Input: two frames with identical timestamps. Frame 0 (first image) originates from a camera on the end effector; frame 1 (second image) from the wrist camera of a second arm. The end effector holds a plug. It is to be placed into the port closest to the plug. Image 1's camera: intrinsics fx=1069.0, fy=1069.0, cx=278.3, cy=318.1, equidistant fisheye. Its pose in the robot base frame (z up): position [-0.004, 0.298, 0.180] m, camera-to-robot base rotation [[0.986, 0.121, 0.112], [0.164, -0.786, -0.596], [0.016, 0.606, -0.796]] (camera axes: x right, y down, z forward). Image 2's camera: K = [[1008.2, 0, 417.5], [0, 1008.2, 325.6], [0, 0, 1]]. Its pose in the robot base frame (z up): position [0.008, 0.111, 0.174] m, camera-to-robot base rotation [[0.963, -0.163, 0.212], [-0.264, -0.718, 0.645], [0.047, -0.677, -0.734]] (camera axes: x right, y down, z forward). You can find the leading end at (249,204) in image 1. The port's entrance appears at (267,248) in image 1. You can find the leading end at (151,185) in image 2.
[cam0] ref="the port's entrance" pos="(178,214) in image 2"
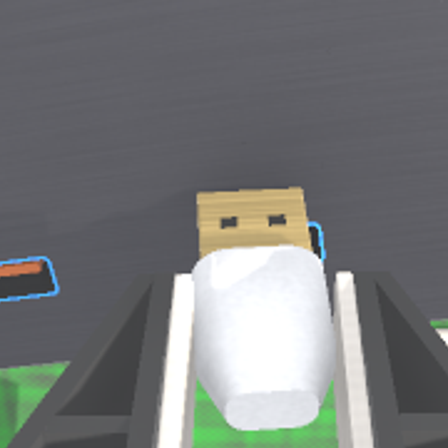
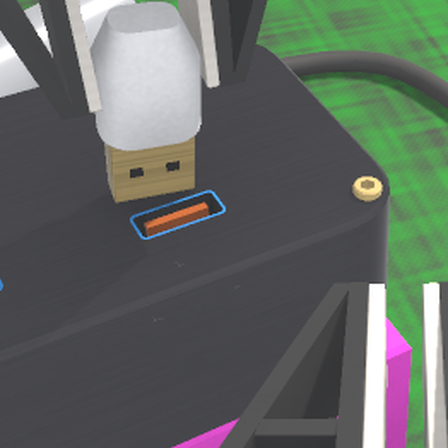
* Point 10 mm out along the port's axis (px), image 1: (268,298)
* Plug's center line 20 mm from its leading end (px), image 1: (263,329)
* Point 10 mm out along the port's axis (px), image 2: (169,160)
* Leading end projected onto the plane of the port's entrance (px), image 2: (152,190)
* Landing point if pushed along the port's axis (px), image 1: (249,200)
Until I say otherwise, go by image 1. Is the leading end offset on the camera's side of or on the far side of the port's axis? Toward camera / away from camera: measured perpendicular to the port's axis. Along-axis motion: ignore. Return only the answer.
Camera's side
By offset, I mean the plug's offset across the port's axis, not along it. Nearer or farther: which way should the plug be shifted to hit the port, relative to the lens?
Farther
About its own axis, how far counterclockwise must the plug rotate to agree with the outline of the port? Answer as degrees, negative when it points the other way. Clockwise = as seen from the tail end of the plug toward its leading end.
8
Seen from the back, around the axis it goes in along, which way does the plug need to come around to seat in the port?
Counterclockwise
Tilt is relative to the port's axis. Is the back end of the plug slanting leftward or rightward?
It slants rightward.
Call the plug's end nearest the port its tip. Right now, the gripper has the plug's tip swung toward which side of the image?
Left
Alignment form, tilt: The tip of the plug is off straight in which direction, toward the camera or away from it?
The tip is off straight by 8° toward the camera.
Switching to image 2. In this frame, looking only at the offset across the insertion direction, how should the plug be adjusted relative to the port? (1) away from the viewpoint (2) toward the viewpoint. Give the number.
2
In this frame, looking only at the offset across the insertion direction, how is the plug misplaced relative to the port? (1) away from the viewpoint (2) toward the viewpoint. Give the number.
1
